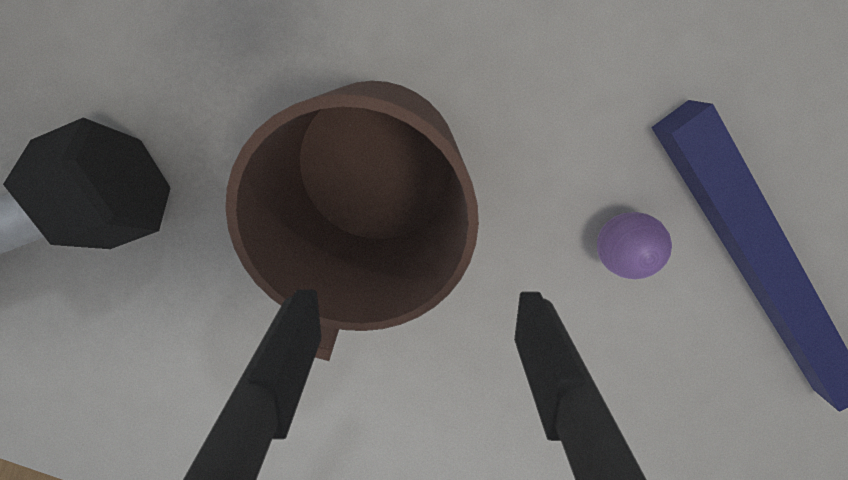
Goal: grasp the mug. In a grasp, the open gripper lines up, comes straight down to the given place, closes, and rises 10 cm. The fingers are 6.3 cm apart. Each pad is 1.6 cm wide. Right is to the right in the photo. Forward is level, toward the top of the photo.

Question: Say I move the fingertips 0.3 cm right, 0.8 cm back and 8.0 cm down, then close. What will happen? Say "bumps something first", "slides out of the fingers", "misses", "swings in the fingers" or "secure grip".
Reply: bumps something first

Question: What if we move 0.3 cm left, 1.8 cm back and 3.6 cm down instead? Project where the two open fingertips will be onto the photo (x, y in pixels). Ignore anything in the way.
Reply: (334, 302) and (486, 303)

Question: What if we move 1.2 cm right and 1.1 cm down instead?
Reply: (361, 296) and (543, 297)

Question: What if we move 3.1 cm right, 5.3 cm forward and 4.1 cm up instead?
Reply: (413, 192) and (757, 196)

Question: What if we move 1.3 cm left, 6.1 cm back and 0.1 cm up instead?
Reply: (300, 454) and (467, 455)
